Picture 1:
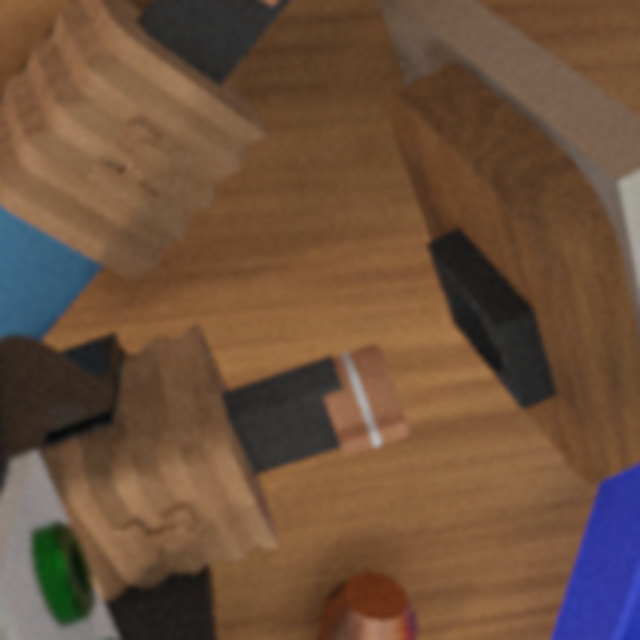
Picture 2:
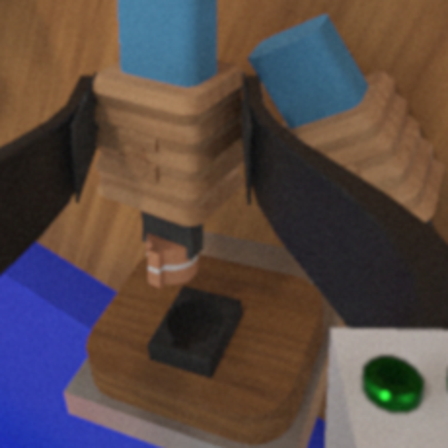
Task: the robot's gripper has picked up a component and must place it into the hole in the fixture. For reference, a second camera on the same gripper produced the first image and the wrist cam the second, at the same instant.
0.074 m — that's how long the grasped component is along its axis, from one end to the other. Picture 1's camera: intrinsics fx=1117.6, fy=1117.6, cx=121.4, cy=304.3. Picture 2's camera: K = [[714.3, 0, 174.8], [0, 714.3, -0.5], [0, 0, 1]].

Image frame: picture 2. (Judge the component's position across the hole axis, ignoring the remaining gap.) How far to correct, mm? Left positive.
-3.3 mm
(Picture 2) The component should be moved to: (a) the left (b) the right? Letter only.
b
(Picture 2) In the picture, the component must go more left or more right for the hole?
More right
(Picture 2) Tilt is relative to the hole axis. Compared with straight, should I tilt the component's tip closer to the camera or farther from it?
Farther from the camera.
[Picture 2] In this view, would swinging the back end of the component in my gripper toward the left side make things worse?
No
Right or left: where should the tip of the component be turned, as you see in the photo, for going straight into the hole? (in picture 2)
right
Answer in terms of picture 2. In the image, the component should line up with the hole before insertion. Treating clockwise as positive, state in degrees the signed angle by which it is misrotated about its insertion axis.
+7.1°
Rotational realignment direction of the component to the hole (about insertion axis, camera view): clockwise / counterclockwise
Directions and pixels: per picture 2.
counterclockwise
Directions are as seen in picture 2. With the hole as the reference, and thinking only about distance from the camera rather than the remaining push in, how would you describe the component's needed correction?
Closer to the camera
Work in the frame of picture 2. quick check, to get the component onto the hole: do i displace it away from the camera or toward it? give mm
toward the camera, 4.7 mm
